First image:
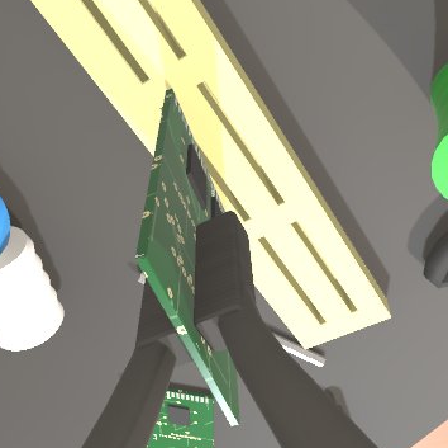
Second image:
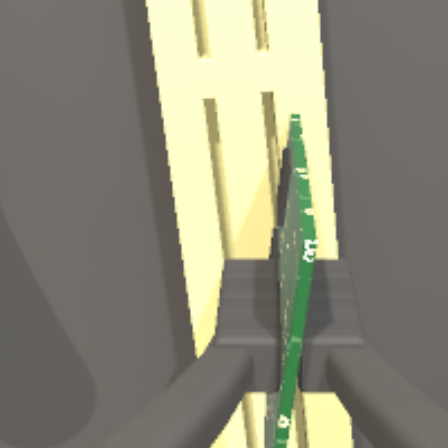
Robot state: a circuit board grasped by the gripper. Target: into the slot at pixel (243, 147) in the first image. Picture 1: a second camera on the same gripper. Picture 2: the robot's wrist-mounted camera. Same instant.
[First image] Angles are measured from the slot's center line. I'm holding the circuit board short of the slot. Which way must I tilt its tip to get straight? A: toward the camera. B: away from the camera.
A
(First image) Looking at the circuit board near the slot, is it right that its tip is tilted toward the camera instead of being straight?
No
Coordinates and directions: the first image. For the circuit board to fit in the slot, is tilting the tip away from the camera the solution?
No
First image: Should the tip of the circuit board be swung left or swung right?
It should be swung right.
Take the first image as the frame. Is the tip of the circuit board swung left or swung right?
It's swung left.
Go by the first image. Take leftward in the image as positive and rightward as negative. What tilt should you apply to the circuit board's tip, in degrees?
-4°
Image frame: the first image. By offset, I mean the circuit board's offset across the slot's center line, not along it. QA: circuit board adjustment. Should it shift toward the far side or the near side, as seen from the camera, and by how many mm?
Near side, 3.7 mm
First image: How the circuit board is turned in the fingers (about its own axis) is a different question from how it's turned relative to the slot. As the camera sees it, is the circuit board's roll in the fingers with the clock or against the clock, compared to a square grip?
with the clock
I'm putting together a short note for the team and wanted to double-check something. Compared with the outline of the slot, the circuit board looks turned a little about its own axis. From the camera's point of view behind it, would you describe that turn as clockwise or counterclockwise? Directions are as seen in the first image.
Clockwise
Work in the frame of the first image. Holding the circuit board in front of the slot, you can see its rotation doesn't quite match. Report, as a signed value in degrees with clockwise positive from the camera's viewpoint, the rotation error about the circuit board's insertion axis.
+13 degrees
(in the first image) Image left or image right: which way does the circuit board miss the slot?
Image left
